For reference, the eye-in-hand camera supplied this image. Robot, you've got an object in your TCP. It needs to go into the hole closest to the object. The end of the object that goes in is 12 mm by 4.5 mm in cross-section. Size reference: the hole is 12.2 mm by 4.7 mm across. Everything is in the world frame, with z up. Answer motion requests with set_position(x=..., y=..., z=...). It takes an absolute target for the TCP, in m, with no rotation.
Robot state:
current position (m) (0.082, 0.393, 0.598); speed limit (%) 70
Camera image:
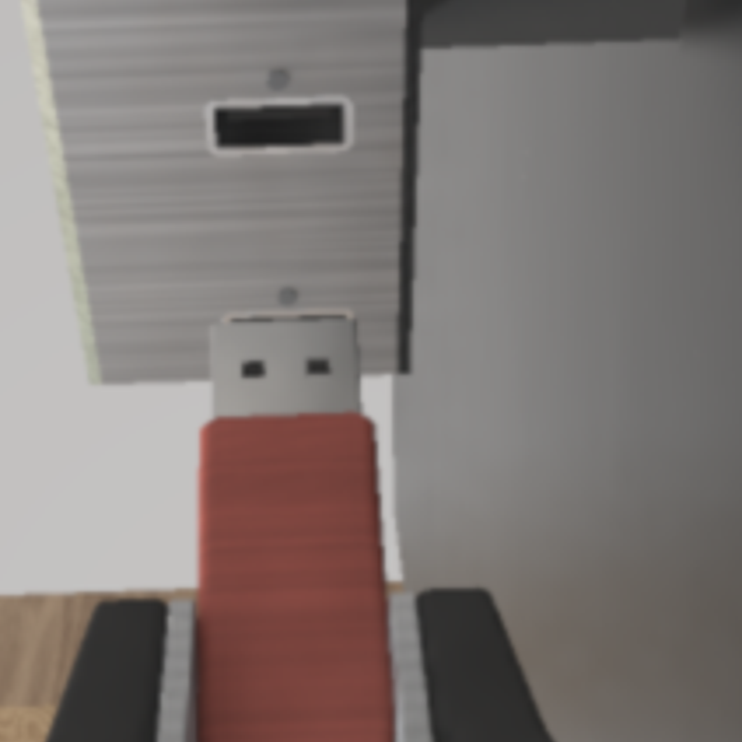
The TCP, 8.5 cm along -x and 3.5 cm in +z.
set_position(x=-0.003, y=0.393, z=0.633)
